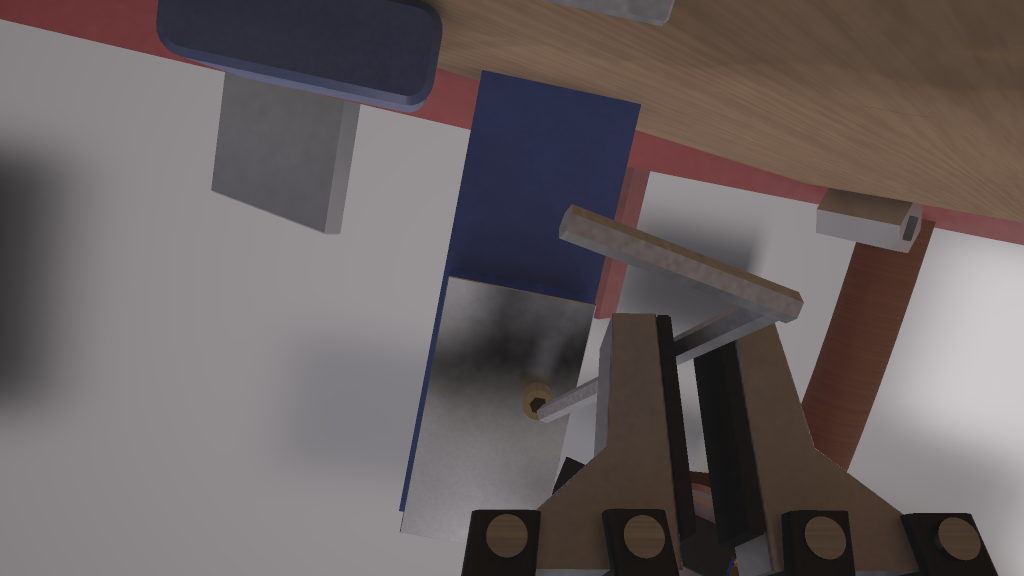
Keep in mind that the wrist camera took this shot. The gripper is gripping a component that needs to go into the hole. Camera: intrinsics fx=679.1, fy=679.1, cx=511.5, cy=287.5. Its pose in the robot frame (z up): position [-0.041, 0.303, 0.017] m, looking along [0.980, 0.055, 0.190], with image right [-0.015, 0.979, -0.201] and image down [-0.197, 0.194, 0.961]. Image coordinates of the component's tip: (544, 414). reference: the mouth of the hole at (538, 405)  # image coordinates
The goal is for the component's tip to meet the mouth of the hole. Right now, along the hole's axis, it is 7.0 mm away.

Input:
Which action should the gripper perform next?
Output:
Swing the component's tail end 22° left and 29° farther from the camera, pivoting on its tip. Twist it 8° counterclockwise, as seen from its tail end. Move the component 1.0 mm left and 0.6 mm farther from the camera. Then guide it straight in.
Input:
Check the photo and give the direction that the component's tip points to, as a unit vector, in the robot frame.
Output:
[0.81, -0.19, 0.55]
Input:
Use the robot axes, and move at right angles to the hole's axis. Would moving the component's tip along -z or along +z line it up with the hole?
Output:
+z
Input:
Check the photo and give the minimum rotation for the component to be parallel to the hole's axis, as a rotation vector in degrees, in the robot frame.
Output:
[0, 34, 11]
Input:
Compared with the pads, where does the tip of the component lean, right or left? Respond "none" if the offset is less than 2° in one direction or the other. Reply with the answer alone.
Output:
left
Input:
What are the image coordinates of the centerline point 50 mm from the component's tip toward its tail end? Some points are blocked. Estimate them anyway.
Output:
(661, 357)
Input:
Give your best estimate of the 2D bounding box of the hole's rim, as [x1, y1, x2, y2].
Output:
[529, 397, 547, 413]
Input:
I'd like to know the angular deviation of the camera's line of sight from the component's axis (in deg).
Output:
23°
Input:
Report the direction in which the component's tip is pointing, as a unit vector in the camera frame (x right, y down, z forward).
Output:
[-0.31, 0.33, 0.89]
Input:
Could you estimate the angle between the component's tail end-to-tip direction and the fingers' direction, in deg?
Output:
82°
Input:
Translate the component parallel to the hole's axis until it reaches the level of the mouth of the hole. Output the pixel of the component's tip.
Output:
(542, 402)
